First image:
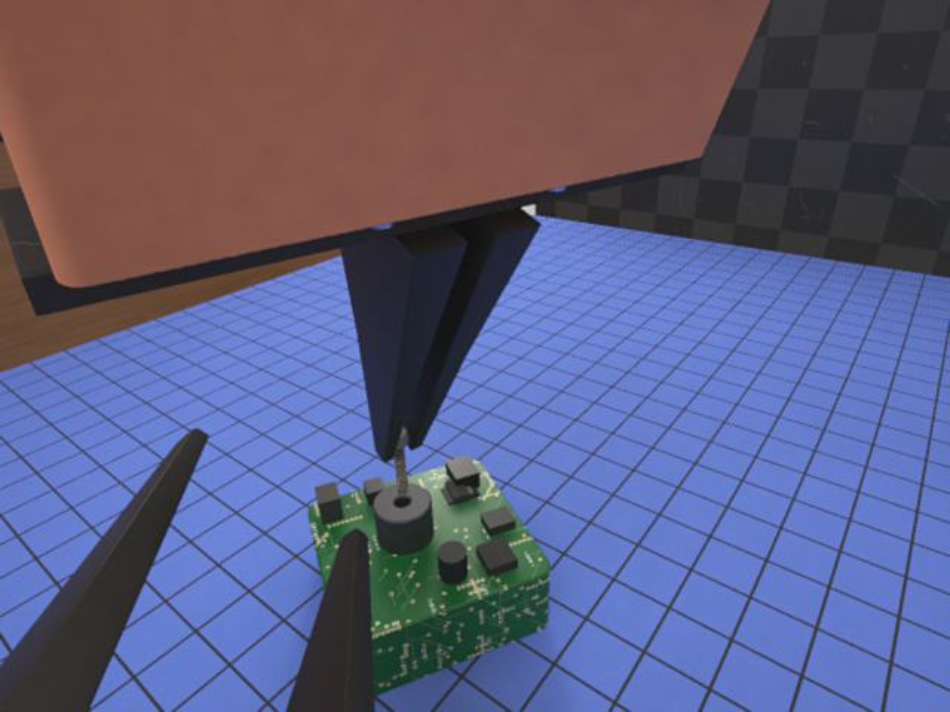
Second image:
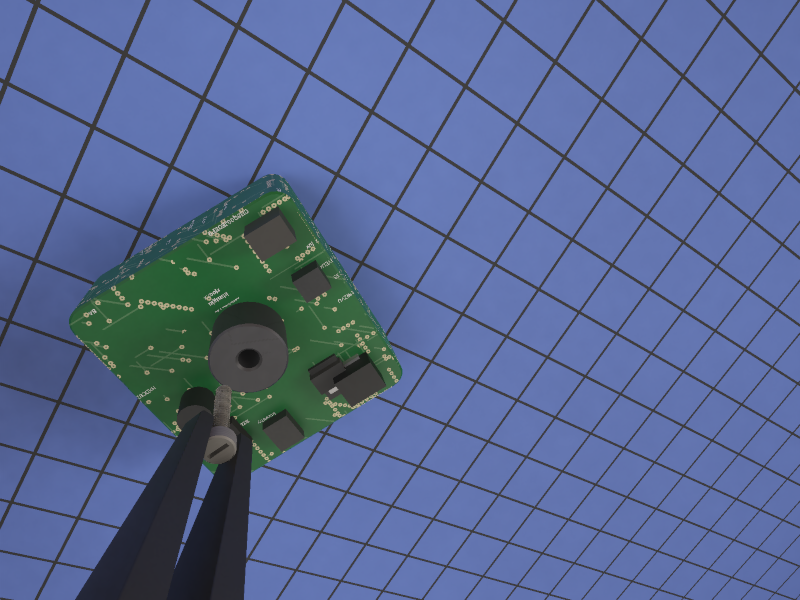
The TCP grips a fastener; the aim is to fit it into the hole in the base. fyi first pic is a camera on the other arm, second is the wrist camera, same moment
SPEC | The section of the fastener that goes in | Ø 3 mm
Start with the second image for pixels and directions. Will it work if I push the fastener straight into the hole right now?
Not yet. Shift the fastener 0.0044 m to the right and 0.0028 m nearer to the camera. Then slide it straight in.
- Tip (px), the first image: (403, 491)
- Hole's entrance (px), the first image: (402, 501)
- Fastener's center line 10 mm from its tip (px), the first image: (399, 460)
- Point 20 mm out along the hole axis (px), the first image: (395, 441)
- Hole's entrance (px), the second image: (248, 360)
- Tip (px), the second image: (223, 391)
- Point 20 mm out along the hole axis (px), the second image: (247, 415)
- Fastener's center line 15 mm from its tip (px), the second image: (219, 438)
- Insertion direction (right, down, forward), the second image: [-0.24, -0.38, 0.89]
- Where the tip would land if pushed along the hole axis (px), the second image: (225, 371)
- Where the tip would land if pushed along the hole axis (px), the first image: (405, 513)
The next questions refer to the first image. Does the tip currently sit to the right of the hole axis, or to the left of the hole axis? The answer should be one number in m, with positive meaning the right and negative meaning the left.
0.0006
